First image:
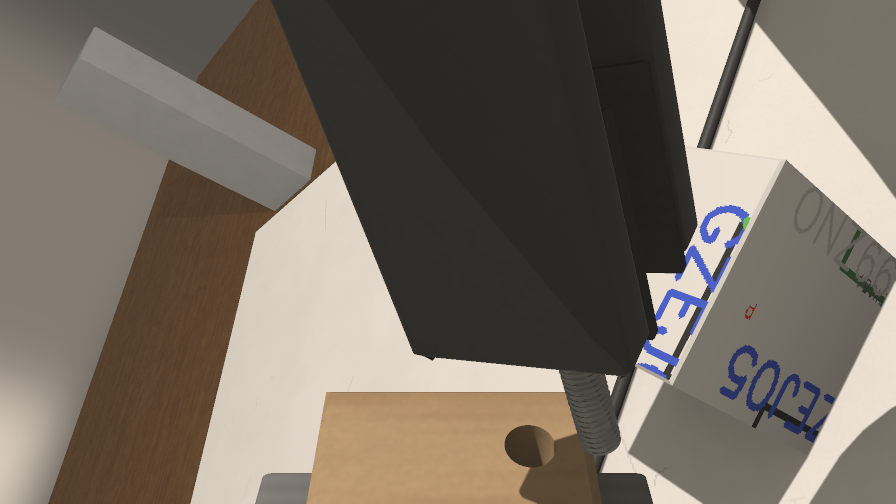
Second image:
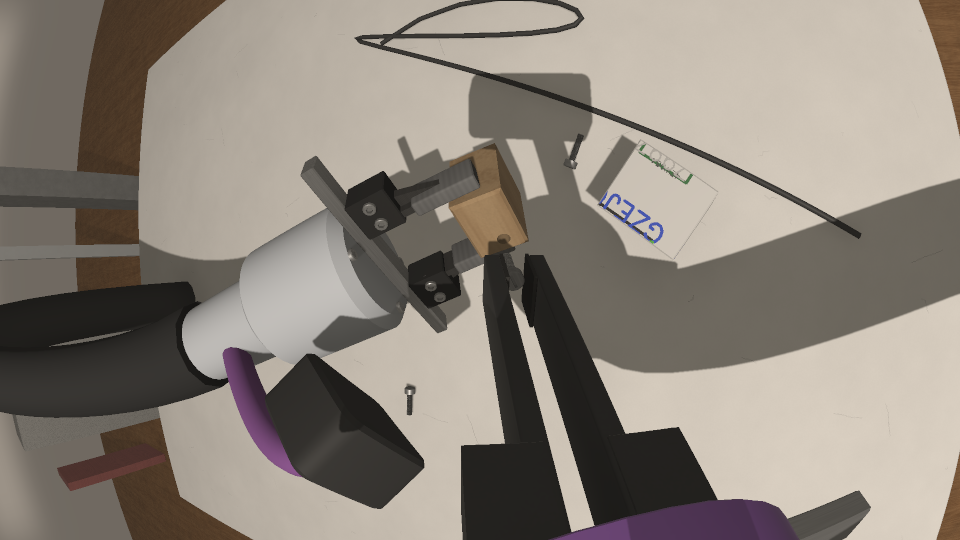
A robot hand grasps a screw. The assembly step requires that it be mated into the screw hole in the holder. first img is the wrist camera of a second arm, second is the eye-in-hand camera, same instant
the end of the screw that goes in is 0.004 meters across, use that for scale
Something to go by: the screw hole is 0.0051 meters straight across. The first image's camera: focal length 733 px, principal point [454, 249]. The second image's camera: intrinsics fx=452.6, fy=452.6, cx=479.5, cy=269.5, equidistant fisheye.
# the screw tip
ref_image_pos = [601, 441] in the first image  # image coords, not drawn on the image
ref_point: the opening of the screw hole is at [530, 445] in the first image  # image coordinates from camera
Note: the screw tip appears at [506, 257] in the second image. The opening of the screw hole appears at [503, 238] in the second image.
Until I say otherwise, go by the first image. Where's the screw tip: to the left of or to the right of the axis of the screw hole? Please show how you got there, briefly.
Tip at [601, 441], screw hole at [530, 445]
Gap along the axis ≈ 3.1 mm
Pushed straight in, it lands at [597, 461]
Its miss has a component of 68.7 px to the right
Scale that way ≈ 10.24 px/mm
Offset = 68.7 / 10.24 = 6.7 mm
Final answer: Right
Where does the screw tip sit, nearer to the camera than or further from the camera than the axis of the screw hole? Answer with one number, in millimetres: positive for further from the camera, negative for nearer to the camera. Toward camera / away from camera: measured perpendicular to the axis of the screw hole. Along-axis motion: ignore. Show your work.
The first image: tip at [601, 441], screw hole at [530, 445]
The second image: tip at [506, 257], screw hole at [503, 238]
Let g be the gap along the axis, d the offset away from the first image's camera, and s the offset to the right in the first image
s ≈ 6.7 mm
In the first image it looks 1.3 mm out along the axis: 0.6 g + 0.8 d - 0.06 s = 1.3
In the second image it looks 0.2 mm across the axis (right is positive): 1.0 d + 0.07 s = 0.2
Solving: g = 3.2 mm, d = -0.3 mm
Final answer: -0.3
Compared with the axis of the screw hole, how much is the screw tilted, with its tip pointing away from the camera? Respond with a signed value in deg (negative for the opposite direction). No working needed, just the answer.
-6
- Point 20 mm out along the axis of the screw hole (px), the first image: [545, 297]
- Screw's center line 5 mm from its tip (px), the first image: [590, 402]
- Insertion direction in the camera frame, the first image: [0.00, 0.78, 0.62]
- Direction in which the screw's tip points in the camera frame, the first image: [0.29, 0.84, 0.45]
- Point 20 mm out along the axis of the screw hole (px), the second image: [508, 277]
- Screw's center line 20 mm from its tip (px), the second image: [513, 281]
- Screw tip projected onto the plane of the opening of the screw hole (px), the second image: [505, 251]
